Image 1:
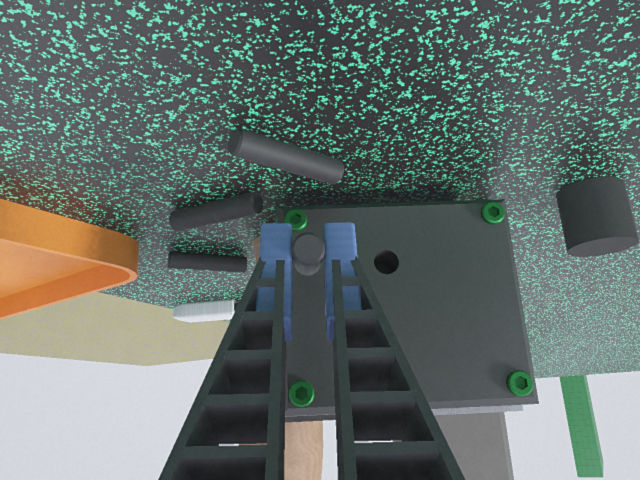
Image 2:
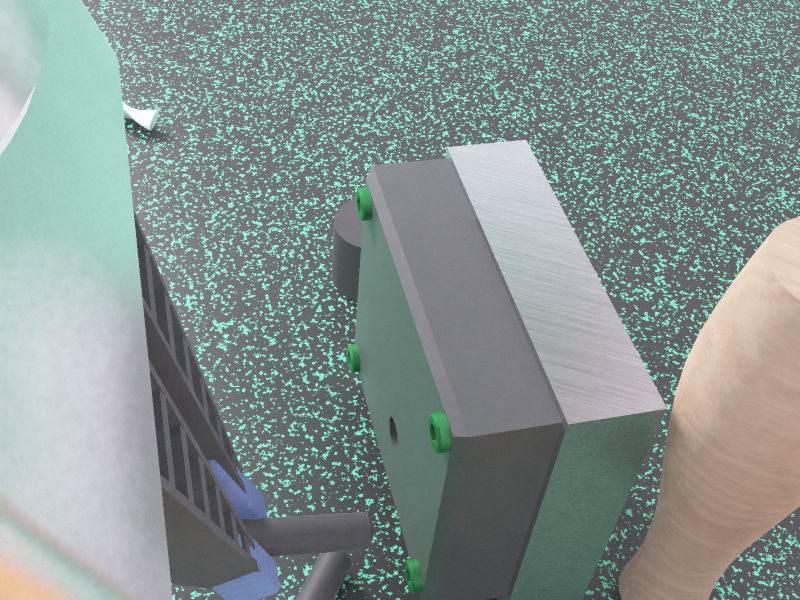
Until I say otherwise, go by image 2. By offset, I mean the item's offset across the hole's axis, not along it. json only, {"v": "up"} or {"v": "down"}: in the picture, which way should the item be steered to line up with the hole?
{"v": "up"}

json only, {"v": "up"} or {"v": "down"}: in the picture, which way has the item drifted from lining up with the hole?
{"v": "down"}

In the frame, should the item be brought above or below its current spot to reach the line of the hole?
Above

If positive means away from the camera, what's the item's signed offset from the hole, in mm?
-14.2 mm

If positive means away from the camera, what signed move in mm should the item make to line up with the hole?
+14.2 mm

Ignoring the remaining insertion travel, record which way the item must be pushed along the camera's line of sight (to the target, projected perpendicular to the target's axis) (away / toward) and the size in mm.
Away, 14.2 mm

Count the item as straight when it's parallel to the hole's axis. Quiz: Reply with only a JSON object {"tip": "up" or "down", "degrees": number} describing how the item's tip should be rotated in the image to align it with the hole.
{"tip": "up", "degrees": 6}

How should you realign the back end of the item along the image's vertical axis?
Tilt it down

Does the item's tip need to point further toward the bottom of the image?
No

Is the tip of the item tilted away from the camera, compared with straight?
Yes
